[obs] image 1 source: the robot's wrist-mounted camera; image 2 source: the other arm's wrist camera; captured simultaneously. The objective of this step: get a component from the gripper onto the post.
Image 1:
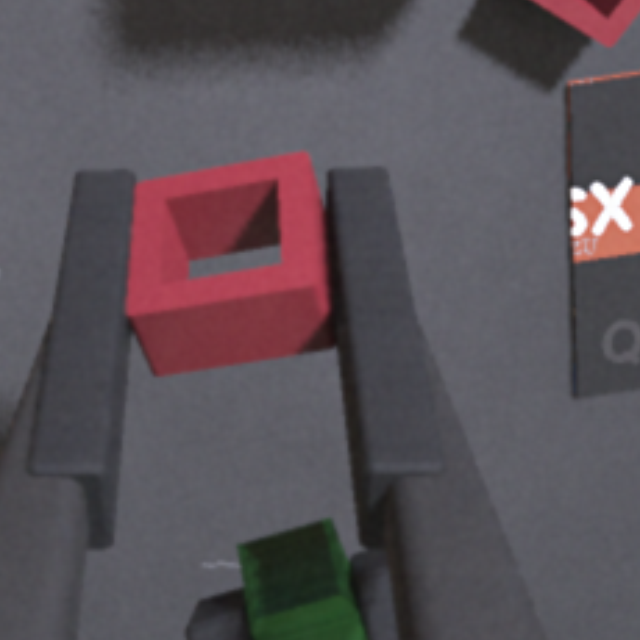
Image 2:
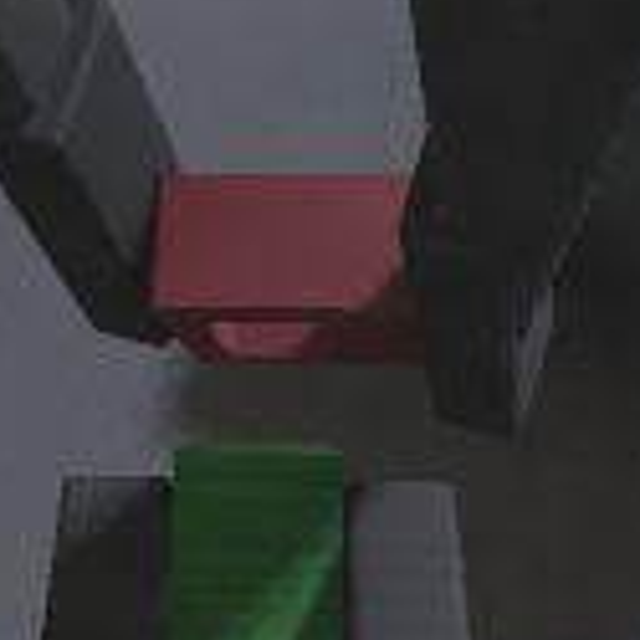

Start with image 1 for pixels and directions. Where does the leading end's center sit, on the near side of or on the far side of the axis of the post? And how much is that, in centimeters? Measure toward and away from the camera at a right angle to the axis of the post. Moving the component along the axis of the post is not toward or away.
far side, 2.09 cm
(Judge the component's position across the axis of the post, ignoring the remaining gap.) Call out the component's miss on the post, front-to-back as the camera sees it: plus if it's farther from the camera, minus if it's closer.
+20.9 mm
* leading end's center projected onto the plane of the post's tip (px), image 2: [300, 521]
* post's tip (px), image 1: [290, 569]
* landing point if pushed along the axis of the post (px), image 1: [274, 373]
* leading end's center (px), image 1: [243, 293]
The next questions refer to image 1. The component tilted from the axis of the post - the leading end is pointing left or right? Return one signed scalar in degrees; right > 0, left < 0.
-1
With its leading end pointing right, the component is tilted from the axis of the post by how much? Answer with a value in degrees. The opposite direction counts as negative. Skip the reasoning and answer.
-1
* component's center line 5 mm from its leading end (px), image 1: [230, 257]
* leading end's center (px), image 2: [303, 340]
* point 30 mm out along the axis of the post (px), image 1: [185, 329]
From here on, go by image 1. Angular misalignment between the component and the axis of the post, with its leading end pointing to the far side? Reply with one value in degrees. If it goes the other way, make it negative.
3
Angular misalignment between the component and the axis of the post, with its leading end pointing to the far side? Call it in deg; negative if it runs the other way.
3
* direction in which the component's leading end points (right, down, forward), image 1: [0.26, 0.77, 0.58]
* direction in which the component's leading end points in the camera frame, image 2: [-0.05, 0.98, -0.19]
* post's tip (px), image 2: [260, 455]
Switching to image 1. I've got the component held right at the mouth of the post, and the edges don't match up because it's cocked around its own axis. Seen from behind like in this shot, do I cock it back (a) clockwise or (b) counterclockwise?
b
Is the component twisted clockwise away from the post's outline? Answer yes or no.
Yes
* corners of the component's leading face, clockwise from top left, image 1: [160, 244], [327, 214], [339, 350], [151, 380]
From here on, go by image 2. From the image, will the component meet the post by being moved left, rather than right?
Yes
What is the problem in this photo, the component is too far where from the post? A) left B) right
B
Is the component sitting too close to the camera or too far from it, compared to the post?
Too far
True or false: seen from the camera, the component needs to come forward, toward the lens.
True
